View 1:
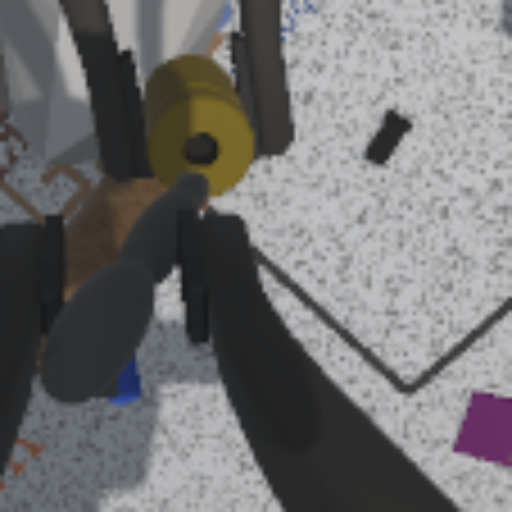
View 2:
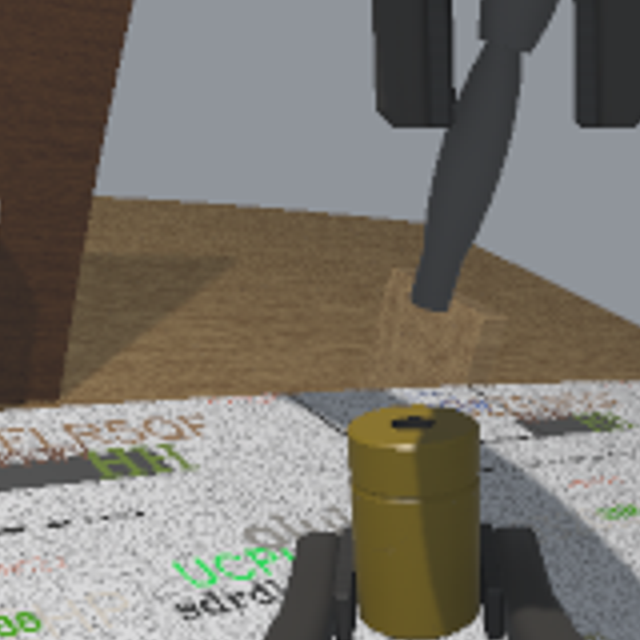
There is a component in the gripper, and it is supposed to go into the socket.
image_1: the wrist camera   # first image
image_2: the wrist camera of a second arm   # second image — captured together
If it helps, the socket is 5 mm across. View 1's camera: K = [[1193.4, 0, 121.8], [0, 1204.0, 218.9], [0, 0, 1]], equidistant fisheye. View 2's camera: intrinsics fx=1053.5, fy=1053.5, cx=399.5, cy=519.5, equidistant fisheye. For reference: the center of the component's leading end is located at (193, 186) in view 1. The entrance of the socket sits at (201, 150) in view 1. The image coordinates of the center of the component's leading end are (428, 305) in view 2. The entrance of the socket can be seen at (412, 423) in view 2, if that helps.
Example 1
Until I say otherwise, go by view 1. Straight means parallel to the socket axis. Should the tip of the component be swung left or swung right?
It should be swung left.

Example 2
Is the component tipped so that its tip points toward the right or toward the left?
Its tip points toward the right.

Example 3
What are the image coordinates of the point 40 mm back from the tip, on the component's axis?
(98, 331)

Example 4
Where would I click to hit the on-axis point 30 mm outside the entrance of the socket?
(222, 239)

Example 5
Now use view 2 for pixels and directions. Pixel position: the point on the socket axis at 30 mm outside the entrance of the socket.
(403, 149)

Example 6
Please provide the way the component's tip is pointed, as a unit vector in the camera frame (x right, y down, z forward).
[-0.26, 0.86, 0.43]

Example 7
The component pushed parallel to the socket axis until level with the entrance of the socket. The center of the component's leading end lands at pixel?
(431, 423)

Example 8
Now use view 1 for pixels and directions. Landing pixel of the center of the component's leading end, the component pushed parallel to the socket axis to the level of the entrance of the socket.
(186, 151)
